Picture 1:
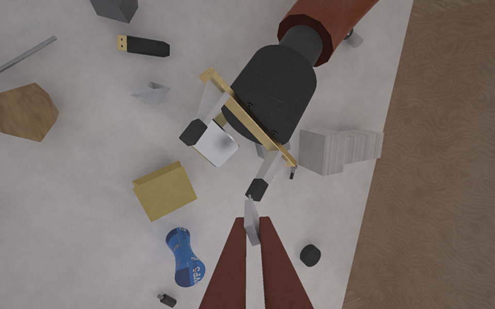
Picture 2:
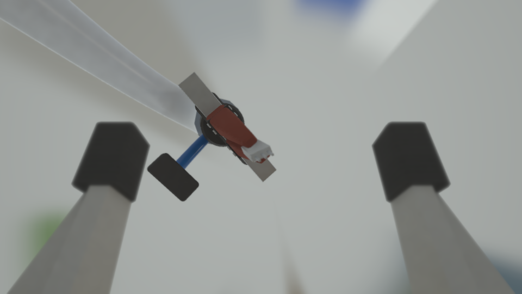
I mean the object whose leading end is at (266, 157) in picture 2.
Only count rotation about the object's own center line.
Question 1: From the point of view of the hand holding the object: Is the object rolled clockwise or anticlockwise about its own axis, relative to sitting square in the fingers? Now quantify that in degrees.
anticlockwise, 17.4°

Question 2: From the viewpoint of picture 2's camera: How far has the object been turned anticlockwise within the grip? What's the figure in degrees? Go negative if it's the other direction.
-17.4

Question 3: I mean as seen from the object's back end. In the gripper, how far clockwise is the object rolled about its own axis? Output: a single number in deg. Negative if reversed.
-17.4
